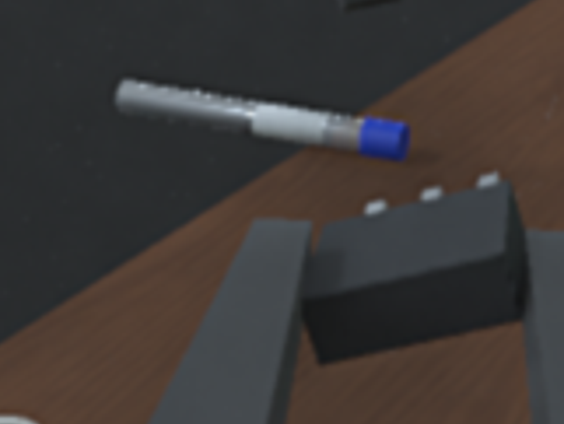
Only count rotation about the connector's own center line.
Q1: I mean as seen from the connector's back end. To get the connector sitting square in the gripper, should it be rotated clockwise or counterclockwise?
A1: Clockwise
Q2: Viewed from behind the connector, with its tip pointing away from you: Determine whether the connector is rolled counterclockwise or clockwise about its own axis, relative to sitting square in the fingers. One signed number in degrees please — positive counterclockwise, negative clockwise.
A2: +19
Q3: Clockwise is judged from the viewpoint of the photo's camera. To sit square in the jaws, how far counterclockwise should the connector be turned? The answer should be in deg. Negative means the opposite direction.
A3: -19
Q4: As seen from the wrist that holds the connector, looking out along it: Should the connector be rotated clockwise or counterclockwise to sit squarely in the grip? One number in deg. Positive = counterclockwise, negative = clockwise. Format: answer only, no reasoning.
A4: -19
